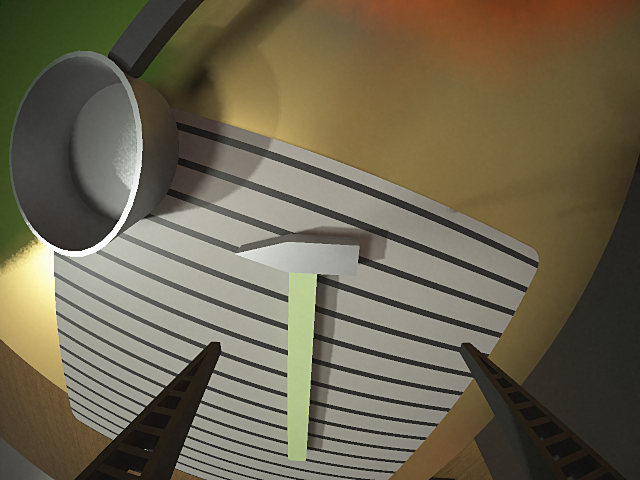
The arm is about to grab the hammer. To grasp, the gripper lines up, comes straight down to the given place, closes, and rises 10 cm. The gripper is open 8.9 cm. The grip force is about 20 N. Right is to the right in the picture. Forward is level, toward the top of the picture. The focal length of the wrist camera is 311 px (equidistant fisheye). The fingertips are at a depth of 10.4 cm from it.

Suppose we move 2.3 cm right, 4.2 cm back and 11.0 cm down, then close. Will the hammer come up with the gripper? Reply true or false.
false

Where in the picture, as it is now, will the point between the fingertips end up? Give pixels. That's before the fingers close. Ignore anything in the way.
[363, 309]

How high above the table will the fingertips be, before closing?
0.5 cm

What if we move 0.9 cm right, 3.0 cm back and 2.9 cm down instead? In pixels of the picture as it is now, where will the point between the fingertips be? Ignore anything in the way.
[357, 366]

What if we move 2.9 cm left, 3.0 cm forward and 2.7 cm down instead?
[269, 249]
